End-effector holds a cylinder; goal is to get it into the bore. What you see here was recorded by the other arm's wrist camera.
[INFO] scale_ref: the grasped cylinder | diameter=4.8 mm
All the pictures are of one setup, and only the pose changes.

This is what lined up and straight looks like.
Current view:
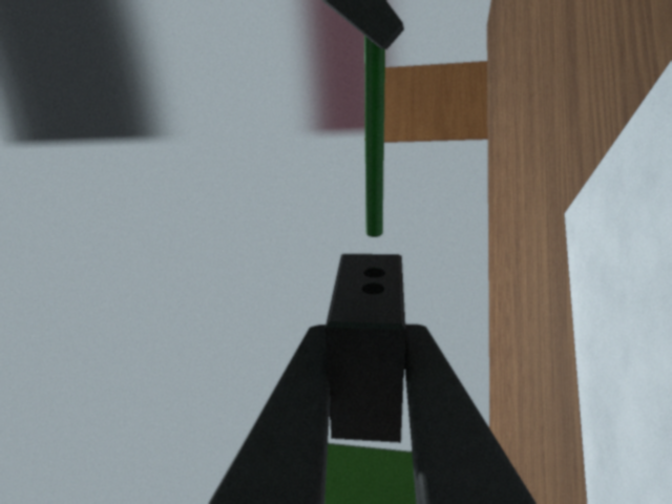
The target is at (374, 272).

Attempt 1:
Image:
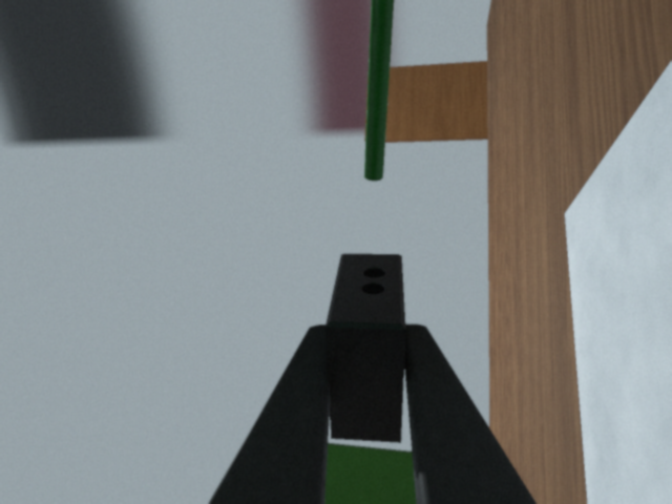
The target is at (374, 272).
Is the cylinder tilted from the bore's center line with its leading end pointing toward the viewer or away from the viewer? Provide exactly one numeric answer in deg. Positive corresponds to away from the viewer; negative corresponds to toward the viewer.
2
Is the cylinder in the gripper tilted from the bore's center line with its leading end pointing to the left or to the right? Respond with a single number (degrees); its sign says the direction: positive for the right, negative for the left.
-3
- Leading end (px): (373, 178)

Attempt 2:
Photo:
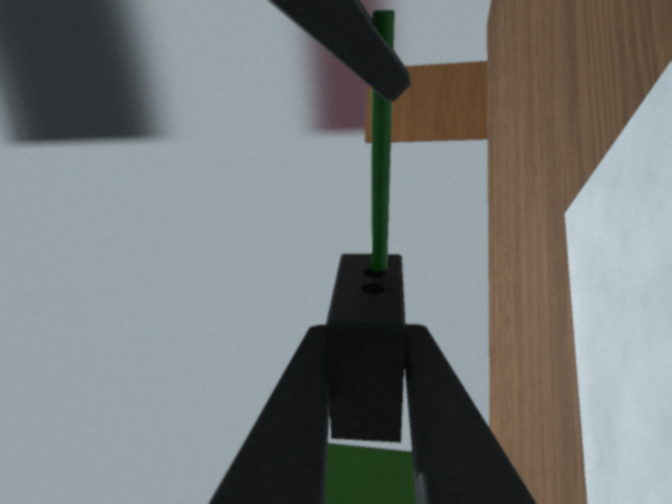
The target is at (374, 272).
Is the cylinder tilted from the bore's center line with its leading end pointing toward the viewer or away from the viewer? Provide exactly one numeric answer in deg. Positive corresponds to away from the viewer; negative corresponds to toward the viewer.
3
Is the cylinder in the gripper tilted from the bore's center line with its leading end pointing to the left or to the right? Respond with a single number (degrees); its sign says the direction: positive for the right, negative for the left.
0
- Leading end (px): (378, 268)

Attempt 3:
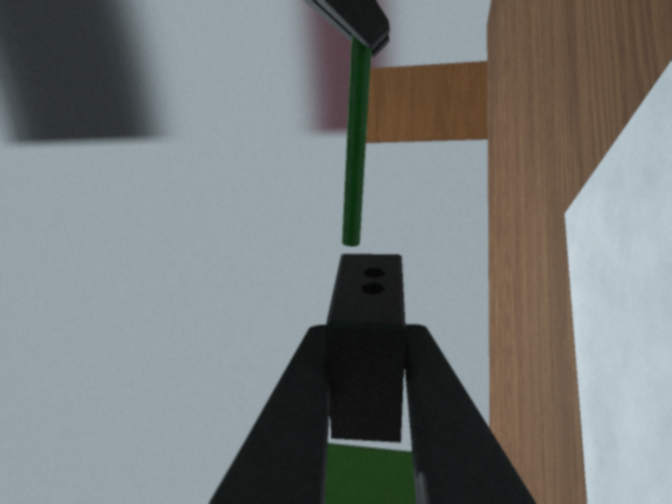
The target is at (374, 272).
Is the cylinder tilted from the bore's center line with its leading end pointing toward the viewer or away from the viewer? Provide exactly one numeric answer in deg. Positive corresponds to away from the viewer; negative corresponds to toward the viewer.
-12
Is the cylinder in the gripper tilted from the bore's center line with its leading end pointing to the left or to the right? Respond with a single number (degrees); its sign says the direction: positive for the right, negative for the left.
-4
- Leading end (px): (350, 244)

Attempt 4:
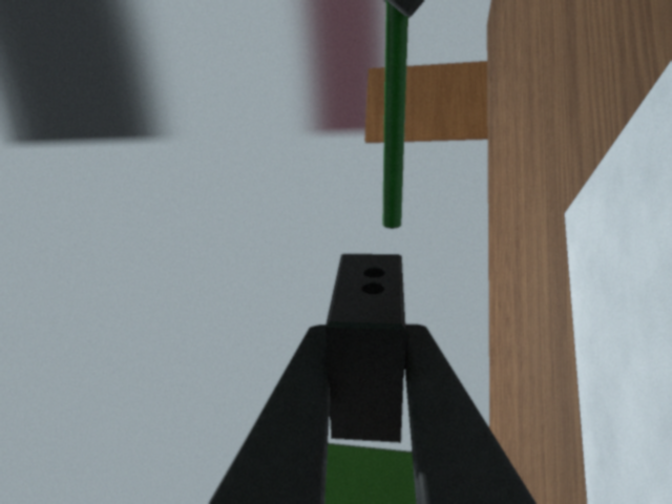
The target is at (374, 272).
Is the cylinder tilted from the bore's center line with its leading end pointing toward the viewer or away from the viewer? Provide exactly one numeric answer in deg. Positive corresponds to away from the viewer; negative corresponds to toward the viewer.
-4
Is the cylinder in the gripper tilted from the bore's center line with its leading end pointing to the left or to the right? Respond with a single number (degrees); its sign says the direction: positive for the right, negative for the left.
0
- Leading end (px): (391, 226)

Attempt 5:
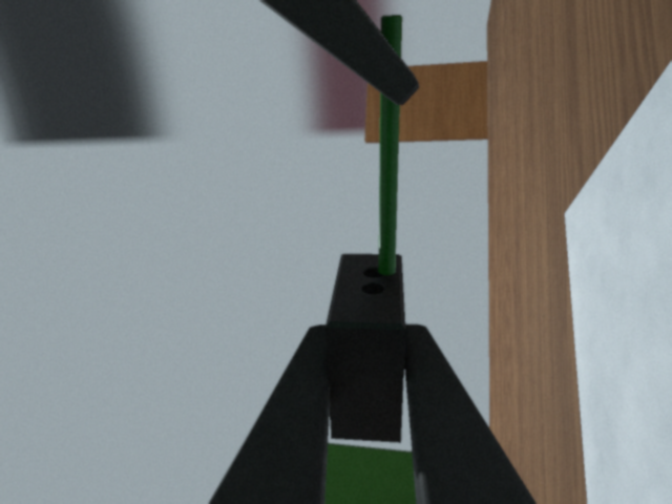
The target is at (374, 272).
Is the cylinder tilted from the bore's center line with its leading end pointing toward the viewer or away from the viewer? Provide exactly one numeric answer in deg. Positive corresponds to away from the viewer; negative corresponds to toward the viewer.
0
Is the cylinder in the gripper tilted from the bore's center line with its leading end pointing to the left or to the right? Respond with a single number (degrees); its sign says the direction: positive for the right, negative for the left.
0
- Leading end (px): (386, 272)

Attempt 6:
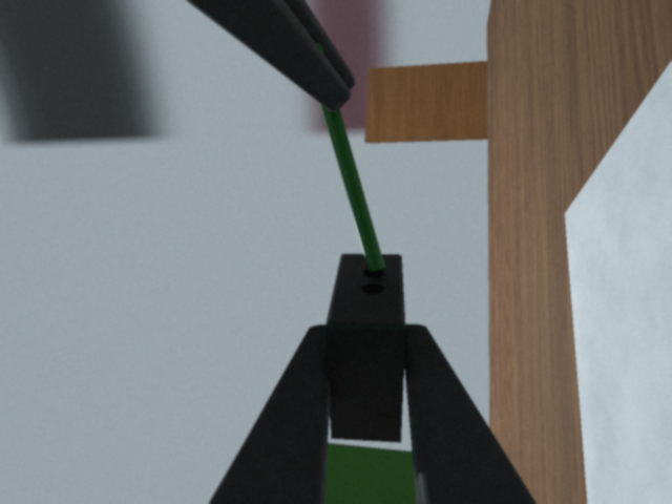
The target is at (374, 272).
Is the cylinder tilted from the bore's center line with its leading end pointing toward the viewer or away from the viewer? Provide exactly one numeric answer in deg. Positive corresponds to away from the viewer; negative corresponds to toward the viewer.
-22
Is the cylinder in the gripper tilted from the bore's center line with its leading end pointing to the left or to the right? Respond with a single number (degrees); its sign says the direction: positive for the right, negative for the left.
16
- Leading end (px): (377, 270)
